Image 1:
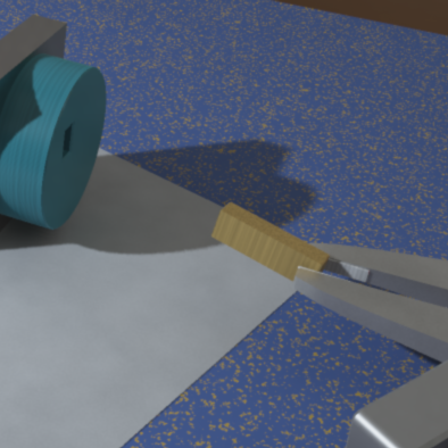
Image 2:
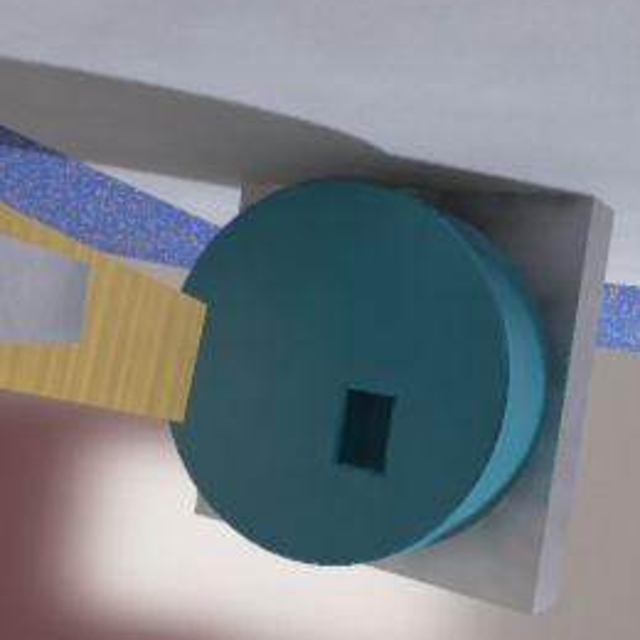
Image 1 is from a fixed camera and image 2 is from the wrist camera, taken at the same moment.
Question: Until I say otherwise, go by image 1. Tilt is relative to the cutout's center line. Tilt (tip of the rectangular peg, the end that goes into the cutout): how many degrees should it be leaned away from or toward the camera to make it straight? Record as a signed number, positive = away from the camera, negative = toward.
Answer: -7°
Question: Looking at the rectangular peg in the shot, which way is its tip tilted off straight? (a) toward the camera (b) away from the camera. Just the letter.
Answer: b
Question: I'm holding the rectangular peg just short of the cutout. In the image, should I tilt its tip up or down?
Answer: Down
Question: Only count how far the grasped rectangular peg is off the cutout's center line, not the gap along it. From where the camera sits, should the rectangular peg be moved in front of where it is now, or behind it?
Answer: behind
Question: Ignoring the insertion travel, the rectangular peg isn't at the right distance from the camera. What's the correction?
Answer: Move it farther from the camera.
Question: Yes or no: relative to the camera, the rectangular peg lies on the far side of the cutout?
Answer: No
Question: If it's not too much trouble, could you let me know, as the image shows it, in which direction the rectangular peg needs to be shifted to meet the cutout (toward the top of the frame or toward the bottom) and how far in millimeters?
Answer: Toward the top of the frame, 12.7 mm
